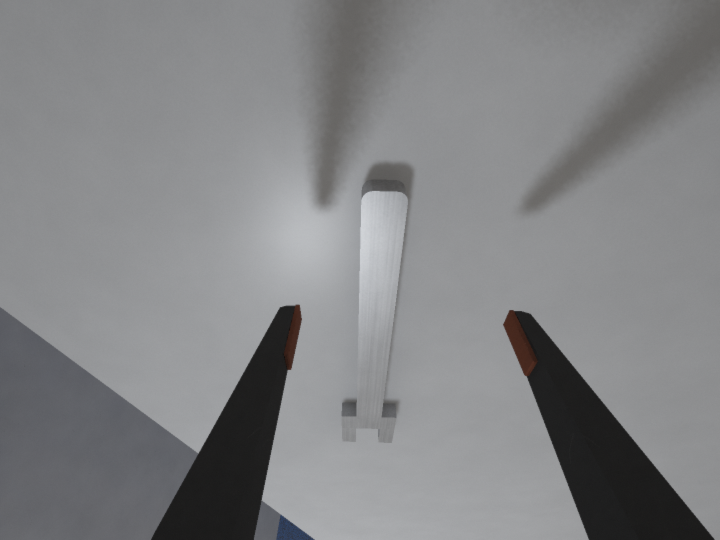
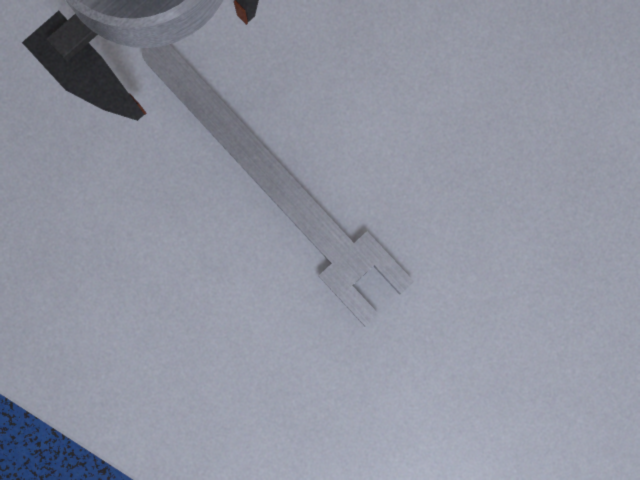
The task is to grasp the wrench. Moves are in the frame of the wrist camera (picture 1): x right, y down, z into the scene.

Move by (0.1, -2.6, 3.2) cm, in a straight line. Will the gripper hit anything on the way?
Yes

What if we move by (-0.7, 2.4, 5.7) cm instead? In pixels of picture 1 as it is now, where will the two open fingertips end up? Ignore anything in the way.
(307, 344) and (442, 347)

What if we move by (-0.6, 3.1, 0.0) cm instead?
(282, 403) and (487, 409)
